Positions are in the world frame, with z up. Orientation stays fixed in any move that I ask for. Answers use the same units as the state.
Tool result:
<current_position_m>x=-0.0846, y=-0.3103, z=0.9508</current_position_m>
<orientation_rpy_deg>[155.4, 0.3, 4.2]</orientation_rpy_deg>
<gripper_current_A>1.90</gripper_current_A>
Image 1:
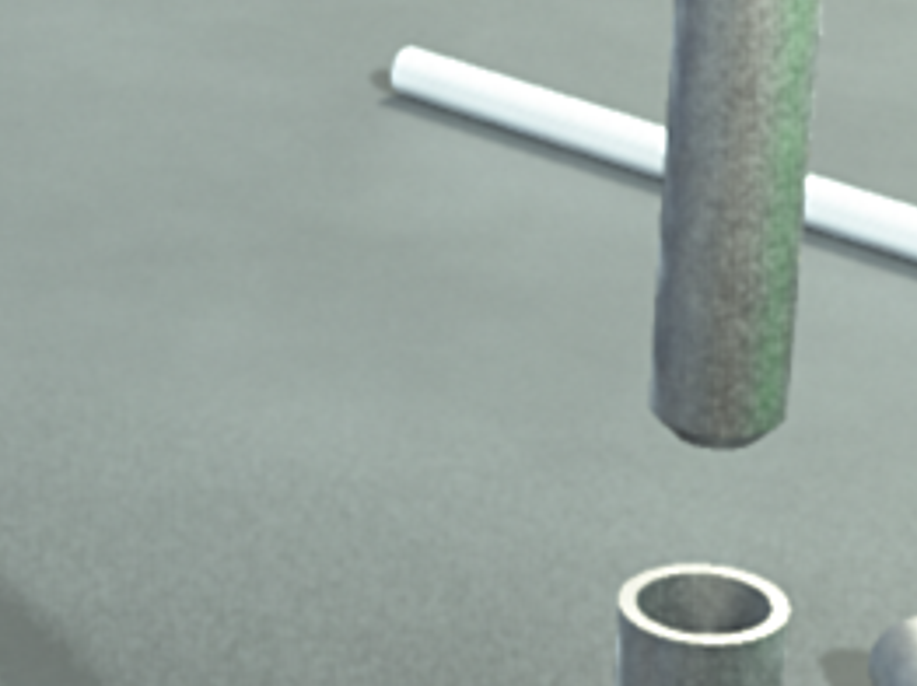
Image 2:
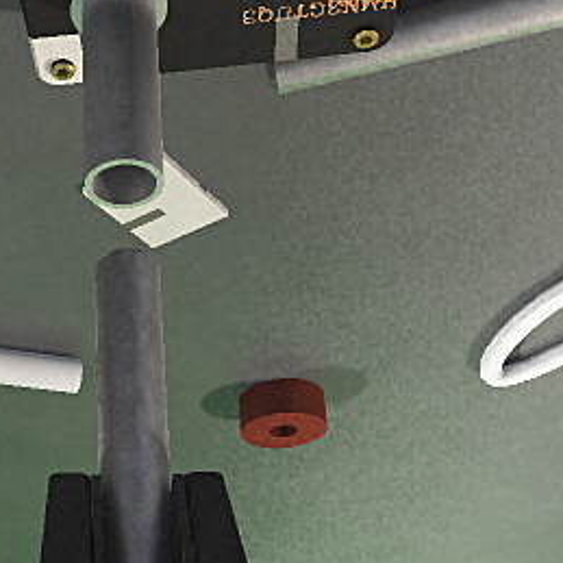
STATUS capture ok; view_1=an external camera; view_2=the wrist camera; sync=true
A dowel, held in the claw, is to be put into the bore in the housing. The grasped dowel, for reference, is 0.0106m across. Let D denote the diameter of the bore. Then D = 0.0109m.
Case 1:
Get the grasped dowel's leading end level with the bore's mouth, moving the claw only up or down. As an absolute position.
x=-0.0846, y=-0.3103, z=0.9362
